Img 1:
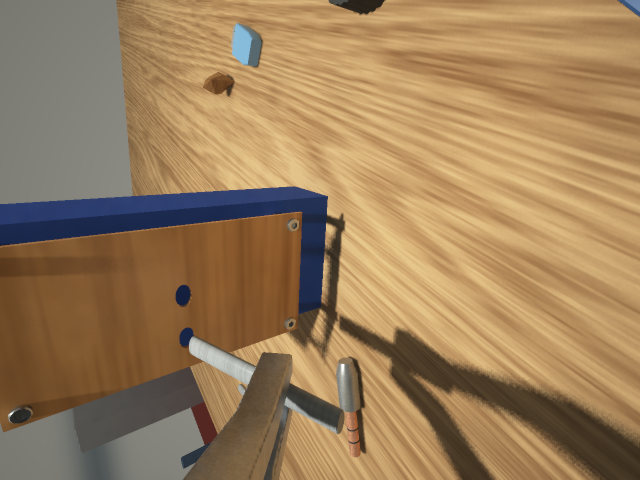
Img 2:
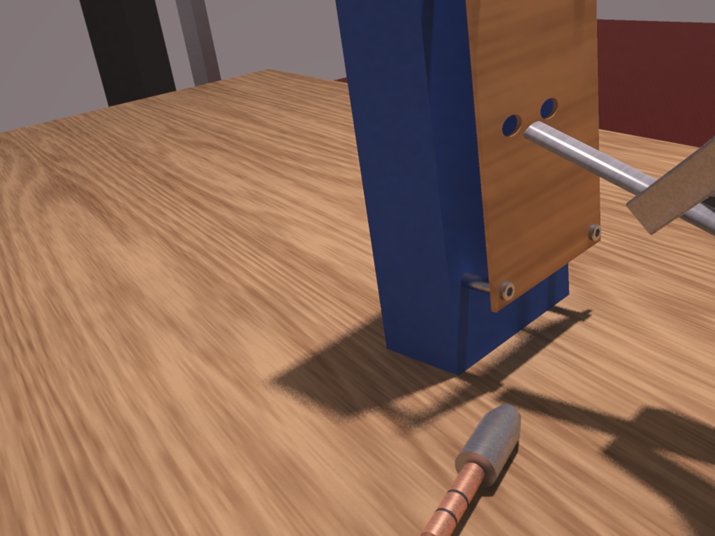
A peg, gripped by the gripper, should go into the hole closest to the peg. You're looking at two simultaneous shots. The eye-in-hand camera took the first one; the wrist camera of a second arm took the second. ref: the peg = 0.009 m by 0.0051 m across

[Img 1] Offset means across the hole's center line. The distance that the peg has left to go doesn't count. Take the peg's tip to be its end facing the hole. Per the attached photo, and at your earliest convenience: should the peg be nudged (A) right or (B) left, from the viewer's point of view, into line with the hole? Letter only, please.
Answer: B

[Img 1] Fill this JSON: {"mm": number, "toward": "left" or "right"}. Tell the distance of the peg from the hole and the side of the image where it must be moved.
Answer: {"mm": 1, "toward": "left"}

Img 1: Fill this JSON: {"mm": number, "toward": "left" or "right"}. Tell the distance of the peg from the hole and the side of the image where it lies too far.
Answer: {"mm": 1, "toward": "right"}

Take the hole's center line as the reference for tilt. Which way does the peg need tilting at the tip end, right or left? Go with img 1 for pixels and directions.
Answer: Right

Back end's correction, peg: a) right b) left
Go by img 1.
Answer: b

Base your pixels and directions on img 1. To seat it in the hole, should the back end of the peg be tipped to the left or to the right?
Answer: left
